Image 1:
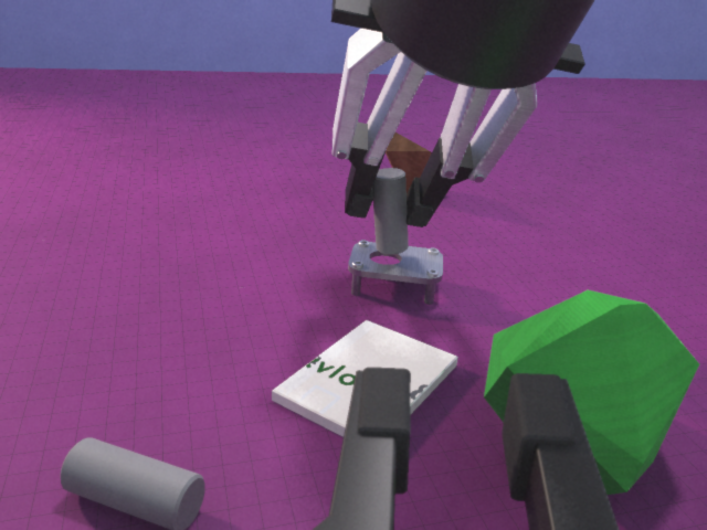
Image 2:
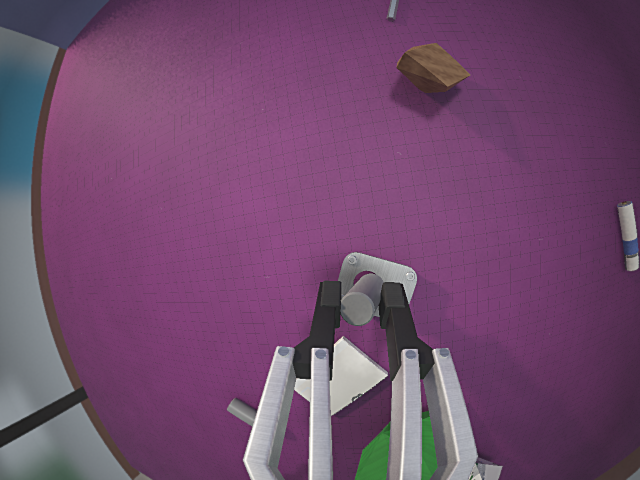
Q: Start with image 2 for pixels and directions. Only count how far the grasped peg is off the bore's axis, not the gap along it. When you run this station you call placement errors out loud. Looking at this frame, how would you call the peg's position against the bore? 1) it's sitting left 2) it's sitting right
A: 2

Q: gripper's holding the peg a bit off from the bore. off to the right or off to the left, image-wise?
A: to the right

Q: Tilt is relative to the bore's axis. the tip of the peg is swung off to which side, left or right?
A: right
